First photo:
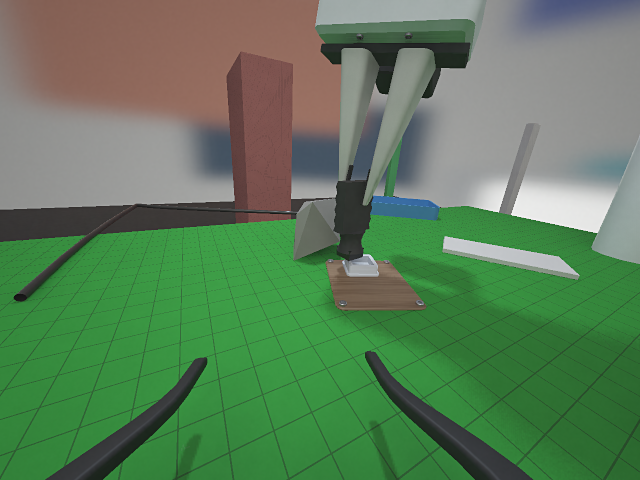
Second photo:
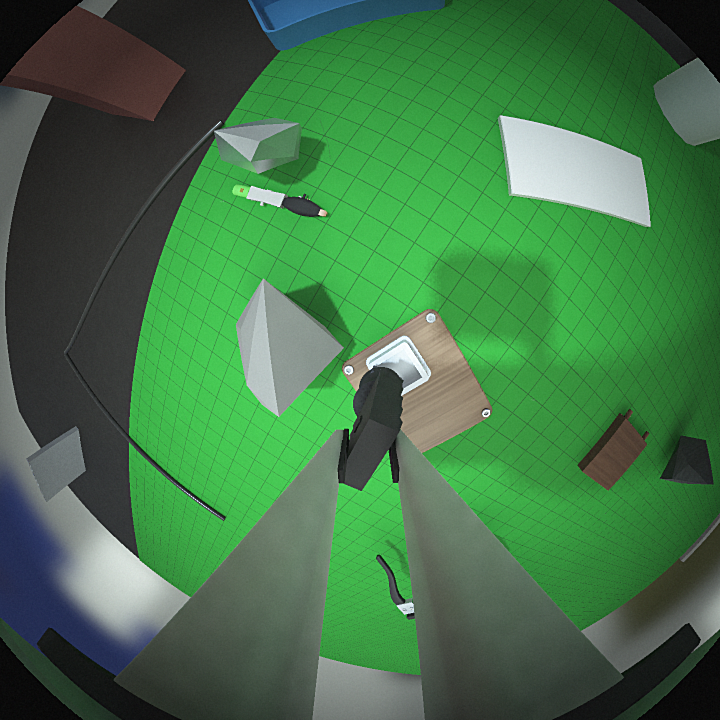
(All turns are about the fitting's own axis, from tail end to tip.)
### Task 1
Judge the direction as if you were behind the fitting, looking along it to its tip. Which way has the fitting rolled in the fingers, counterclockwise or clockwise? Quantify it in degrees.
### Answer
clockwise, 25°

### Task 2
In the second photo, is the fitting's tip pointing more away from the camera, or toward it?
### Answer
away
